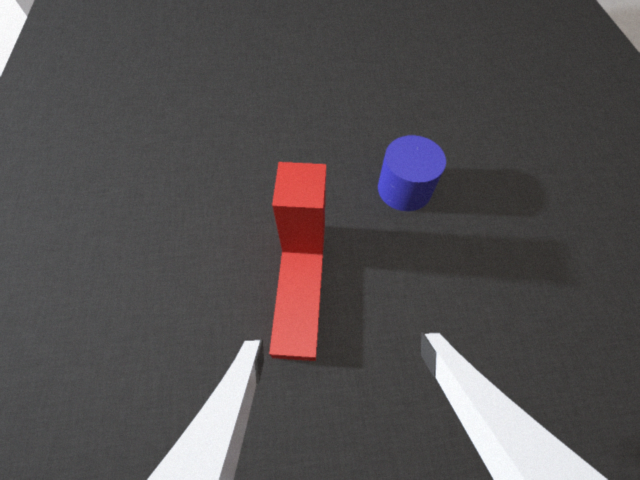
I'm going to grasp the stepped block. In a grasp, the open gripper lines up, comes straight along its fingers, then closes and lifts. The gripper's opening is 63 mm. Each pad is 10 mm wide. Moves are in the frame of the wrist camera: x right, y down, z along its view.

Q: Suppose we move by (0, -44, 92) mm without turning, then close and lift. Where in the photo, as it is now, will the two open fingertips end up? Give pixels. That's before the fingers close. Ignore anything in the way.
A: (285, 240) and (382, 236)

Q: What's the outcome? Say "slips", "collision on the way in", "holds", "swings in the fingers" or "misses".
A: collision on the way in

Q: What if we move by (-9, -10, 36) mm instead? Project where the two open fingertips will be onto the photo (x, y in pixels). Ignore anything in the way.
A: (256, 307) and (381, 302)

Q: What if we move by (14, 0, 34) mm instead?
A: (303, 328) and (430, 323)

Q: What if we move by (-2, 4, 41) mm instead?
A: (272, 333) and (395, 328)

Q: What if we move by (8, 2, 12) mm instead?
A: (286, 345) and (430, 339)

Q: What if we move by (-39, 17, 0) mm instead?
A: (165, 392) and (324, 385)

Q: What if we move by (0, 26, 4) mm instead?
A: (265, 410) and (418, 403)
